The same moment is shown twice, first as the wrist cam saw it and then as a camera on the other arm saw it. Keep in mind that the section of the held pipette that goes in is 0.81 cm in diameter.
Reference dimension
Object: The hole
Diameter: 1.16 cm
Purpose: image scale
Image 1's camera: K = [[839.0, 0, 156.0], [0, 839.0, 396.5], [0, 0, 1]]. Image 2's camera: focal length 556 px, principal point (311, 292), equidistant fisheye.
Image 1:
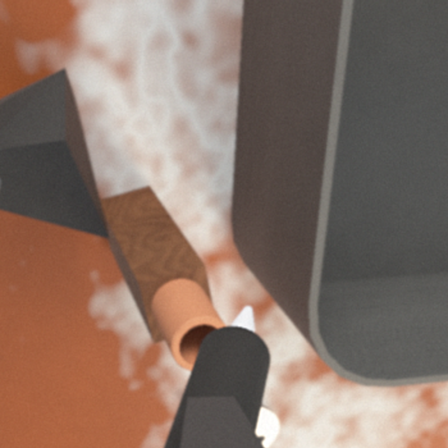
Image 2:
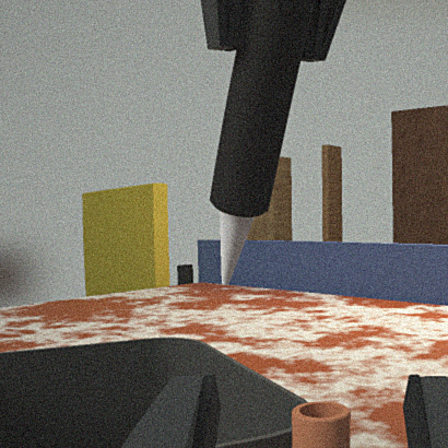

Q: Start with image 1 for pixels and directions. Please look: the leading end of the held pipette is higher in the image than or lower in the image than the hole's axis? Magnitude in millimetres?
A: Higher, 26 mm
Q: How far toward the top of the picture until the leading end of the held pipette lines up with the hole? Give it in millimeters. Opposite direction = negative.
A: -26
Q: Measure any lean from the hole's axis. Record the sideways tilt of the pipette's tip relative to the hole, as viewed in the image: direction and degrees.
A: Right, 24°
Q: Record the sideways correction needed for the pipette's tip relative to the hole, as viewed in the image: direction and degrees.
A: Left, 24°
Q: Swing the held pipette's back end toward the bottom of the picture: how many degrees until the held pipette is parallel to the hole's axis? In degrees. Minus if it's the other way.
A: -1
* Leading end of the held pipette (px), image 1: (248, 310)
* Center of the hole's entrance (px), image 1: (201, 345)
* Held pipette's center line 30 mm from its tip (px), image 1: (226, 387)
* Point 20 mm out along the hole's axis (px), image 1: (223, 384)
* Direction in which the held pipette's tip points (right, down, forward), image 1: [0.21, -0.52, 0.83]
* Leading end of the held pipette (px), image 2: (225, 283)
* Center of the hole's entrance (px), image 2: (321, 410)
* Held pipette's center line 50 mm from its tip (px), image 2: (267, 62)
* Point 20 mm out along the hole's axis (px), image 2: (320, 335)
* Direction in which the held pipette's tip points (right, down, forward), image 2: [-0.22, 0.86, 0.46]
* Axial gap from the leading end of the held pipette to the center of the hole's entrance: 35 mm
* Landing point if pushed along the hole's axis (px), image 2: (231, 428)
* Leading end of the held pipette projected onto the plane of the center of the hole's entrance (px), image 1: (202, 247)
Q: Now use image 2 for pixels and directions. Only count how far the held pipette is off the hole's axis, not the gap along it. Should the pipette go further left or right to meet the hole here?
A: right
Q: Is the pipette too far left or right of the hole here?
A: left
